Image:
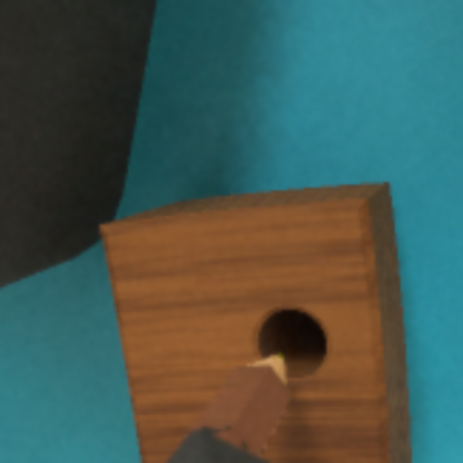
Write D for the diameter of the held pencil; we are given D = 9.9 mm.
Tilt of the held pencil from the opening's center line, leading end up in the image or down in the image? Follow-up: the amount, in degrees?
up, 5°
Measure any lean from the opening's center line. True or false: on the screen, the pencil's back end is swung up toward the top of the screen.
False
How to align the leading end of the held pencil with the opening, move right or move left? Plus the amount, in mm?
right, 0.5 mm
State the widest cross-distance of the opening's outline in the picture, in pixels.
72 px
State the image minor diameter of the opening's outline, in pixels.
66 px
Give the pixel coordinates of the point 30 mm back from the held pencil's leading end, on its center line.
[231, 437]
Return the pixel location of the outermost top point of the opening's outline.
[294, 310]
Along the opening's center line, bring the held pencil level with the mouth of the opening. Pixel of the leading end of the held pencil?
[288, 347]
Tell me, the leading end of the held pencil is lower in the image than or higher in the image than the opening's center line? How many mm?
lower, 0.5 mm
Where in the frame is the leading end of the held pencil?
[280, 357]
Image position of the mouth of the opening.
[291, 345]
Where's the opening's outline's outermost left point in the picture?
[256, 339]
